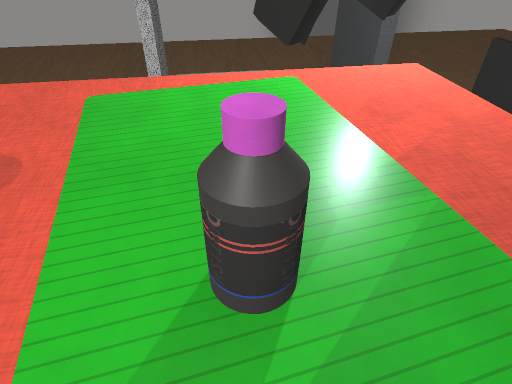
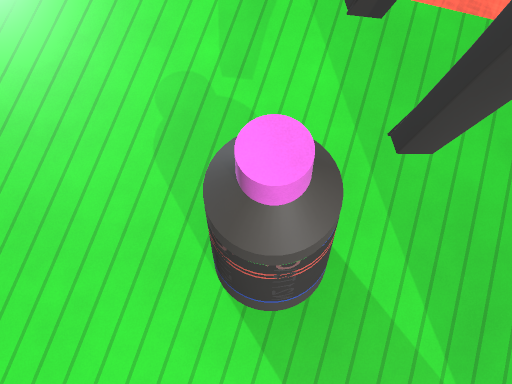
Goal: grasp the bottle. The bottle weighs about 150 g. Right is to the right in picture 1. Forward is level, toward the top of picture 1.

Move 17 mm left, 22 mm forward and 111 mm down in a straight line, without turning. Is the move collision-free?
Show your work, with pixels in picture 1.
Path of the gripper's tip: (332, 17) to (266, 233)
Height above the table: 150 mm to 38 mm
After 72 mm, a finger hits the bottle at (239, 191).
Answer: No.
